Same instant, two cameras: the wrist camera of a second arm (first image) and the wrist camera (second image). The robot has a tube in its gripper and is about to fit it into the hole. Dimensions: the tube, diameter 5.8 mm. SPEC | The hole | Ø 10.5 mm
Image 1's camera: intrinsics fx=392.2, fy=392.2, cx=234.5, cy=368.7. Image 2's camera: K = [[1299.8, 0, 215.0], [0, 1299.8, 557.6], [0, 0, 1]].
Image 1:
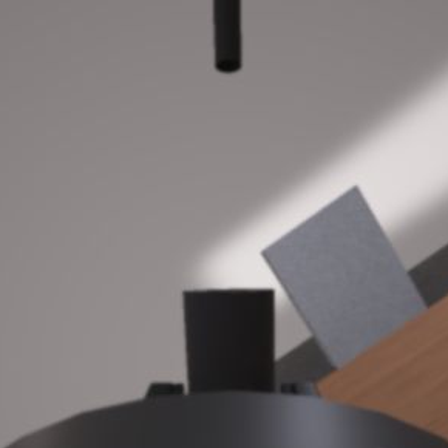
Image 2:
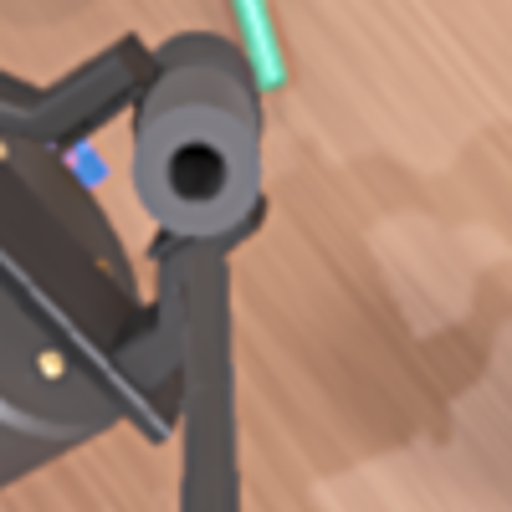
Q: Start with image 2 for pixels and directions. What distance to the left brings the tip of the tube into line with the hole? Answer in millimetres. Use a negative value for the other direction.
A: 2
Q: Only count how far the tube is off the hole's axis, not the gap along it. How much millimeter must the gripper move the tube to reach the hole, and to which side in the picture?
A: 2 mm to the left
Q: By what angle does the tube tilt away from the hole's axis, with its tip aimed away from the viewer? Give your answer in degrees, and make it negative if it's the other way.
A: 0
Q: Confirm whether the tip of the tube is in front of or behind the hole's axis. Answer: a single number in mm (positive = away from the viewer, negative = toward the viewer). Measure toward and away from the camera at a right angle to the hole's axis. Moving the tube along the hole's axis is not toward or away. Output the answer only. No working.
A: 0
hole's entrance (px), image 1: [228, 289]
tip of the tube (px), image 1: [228, 66]
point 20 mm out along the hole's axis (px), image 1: [226, 200]
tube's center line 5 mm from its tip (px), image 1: [227, 39]
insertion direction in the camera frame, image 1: [0.02, 0.97, 0.23]
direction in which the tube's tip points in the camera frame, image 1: [0.02, 0.97, 0.23]
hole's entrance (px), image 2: [196, 172]
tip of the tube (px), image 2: [208, 268]
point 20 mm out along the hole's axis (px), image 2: [196, 208]
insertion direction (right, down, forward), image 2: [-0.01, -0.53, 0.85]
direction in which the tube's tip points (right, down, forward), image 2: [-0.01, -0.53, 0.85]
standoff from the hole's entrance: 47 mm
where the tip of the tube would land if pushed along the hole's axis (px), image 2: [207, 173]
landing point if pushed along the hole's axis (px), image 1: [233, 289]
